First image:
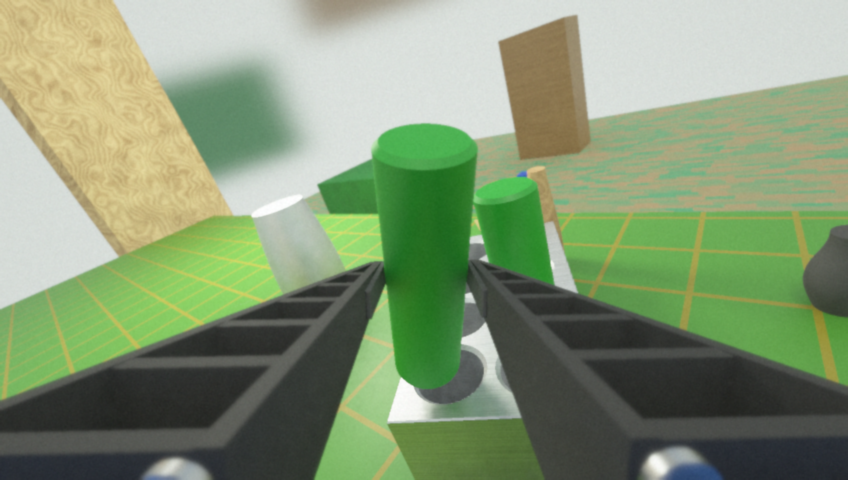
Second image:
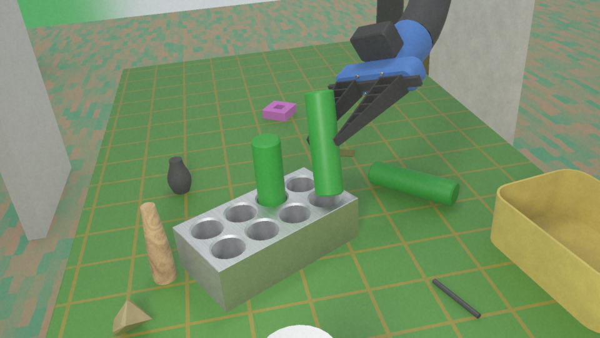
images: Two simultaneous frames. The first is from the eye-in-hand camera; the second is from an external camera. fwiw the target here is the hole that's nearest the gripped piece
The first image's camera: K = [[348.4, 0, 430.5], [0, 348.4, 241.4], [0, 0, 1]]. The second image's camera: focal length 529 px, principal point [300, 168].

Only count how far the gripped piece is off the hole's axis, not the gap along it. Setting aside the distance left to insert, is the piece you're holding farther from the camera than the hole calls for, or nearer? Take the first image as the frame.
Farther

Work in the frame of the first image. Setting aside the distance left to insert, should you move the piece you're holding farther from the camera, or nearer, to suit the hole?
Nearer

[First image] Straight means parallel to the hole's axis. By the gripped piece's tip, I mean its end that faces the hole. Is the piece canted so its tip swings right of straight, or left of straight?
Left

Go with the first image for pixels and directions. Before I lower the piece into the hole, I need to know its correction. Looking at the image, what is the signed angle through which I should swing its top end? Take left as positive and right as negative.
12°

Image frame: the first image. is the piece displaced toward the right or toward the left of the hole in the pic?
toward the left

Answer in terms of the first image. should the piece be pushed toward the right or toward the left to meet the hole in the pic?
toward the right

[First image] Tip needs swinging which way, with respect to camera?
Toward the camera.

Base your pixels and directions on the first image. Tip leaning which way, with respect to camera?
Away from the camera.

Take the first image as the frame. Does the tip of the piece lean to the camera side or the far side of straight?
It leans to the far side, by 17°.
